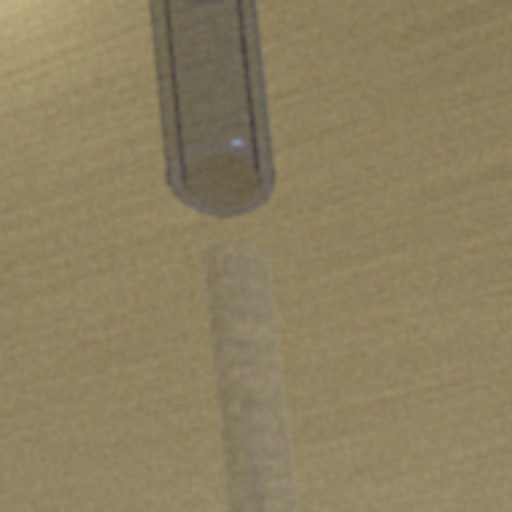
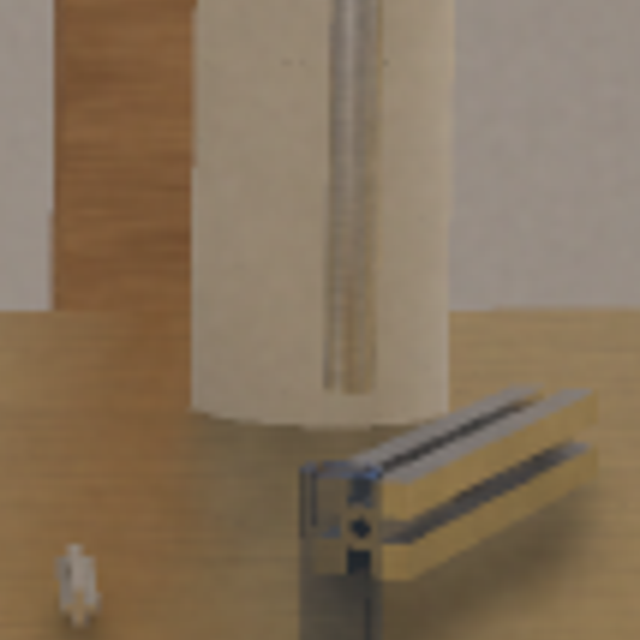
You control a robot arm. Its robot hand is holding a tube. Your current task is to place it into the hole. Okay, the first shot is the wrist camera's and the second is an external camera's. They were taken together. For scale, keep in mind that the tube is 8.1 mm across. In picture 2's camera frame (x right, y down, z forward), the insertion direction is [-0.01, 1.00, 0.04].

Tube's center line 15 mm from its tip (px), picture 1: [249, 381]
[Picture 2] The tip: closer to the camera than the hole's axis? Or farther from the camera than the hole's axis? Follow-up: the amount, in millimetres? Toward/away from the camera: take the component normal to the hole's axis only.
1.9 mm farther
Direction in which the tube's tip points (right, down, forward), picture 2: [-0.01, 1.00, 0.04]
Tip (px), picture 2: [349, 389]
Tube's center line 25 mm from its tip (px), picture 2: [352, 229]
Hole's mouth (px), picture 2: [341, 468]
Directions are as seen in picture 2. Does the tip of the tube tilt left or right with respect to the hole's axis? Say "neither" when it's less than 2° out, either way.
neither
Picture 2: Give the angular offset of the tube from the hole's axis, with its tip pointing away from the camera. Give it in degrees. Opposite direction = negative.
0
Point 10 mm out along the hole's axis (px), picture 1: [229, 257]
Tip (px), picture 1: [235, 262]
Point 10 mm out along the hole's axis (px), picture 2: [342, 404]
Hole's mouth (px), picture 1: [221, 181]
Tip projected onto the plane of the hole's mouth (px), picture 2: [348, 466]
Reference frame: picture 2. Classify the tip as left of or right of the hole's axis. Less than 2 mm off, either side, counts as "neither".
neither
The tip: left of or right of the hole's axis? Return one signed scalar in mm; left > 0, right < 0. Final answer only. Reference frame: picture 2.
-1.1
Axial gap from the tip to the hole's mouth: 12.1 mm
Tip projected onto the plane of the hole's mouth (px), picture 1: [225, 168]
